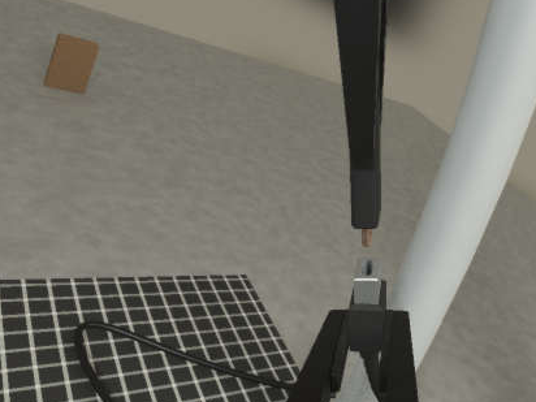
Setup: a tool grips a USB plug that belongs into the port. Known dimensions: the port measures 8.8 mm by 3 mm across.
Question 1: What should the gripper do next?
It's lined up and straight, so slide it straight in.
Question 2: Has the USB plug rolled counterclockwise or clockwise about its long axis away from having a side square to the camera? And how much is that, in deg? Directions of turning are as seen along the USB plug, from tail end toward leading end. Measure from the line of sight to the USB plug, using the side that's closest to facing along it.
clockwise, 6°
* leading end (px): [367, 240]
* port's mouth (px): [367, 267]
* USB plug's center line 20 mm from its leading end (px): [366, 174]
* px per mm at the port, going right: 3.5
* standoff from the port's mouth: 9 mm
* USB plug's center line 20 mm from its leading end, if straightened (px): [366, 174]
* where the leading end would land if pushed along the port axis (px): [367, 267]
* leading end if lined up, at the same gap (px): [367, 240]
